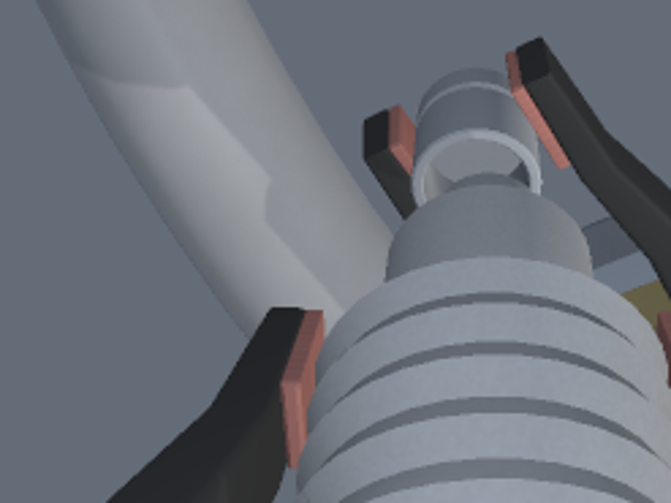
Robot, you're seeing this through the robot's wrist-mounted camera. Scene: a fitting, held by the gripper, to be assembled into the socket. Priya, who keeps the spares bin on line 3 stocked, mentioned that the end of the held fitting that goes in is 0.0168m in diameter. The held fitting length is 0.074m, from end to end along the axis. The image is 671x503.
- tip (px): (487, 217)
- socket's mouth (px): (476, 186)
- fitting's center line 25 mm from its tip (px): (490, 323)
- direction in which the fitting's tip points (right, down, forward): [0.02, -0.61, 0.79]

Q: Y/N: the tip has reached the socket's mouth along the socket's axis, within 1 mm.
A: no
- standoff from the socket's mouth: 9 mm
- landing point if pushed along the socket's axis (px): (487, 186)

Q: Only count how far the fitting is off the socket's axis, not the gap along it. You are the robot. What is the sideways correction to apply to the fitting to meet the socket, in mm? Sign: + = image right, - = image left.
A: -2 mm

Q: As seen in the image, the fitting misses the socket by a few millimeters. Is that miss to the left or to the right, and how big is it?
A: To the right, 2 mm

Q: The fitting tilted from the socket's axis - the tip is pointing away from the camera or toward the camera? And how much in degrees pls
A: 0 degrees

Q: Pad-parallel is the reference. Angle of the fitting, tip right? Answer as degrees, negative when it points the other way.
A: 0
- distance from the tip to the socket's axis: 2 mm
